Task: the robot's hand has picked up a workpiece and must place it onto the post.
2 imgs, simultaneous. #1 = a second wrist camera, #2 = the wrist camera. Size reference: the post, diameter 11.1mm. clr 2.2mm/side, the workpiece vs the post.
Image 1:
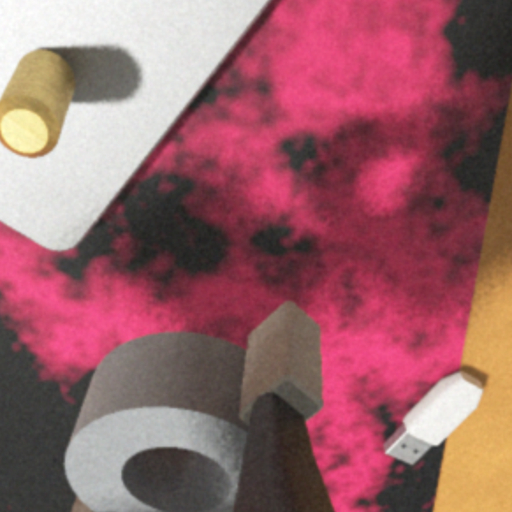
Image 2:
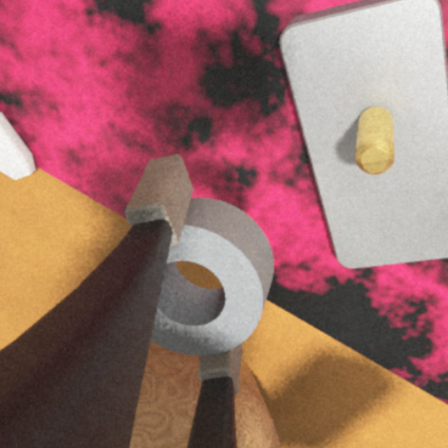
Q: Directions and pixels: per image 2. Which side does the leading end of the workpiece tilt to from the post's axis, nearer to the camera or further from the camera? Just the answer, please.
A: Further

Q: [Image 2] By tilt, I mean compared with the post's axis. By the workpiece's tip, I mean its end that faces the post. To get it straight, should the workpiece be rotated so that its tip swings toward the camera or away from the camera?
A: Toward the camera

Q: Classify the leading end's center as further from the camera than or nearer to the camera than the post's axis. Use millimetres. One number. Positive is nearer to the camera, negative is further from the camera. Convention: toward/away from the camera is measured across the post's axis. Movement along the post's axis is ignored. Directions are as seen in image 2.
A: -13.6

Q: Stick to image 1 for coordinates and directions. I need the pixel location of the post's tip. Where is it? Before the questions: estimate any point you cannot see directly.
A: (24, 131)

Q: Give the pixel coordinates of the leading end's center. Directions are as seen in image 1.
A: (192, 405)

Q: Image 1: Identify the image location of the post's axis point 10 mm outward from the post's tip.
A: (14, 155)

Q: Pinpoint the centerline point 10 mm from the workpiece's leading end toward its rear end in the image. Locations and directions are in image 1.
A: (182, 454)

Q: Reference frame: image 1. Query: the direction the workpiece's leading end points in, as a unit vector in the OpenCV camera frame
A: [0.02, -0.71, 0.71]

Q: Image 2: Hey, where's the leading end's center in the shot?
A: (207, 260)

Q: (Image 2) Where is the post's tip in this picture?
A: (374, 160)

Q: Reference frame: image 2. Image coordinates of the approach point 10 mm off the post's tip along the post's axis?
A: (374, 177)

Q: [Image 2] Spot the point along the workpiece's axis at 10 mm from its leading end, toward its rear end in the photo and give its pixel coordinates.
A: (195, 281)

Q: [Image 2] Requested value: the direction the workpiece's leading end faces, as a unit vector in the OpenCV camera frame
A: [0.11, -0.43, 0.90]

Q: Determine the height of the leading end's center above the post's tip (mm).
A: 43.0 mm

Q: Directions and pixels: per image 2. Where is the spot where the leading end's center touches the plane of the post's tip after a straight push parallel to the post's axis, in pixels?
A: (247, 171)

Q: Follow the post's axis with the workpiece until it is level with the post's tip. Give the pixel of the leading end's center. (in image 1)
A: (190, 261)

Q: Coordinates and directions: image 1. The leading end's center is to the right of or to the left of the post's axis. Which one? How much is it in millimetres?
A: Right, 32.1 mm

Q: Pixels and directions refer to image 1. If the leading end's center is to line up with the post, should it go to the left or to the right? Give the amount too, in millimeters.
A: Left, 32.1 mm

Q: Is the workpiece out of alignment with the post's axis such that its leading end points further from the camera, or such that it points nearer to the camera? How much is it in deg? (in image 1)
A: Nearer, 7°

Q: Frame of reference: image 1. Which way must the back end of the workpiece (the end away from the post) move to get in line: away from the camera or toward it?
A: Toward it
